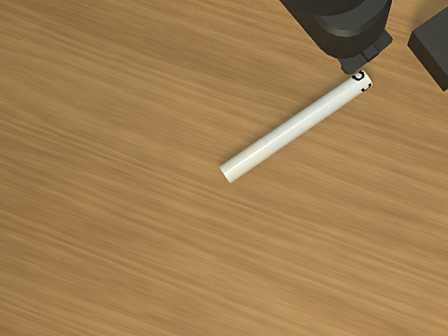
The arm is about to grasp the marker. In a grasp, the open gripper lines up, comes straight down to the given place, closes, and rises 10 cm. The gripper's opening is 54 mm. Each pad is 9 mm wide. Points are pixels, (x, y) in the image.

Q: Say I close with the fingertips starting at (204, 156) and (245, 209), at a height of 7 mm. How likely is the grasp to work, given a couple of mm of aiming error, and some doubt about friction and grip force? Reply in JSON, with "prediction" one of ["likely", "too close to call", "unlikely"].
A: {"prediction": "too close to call"}
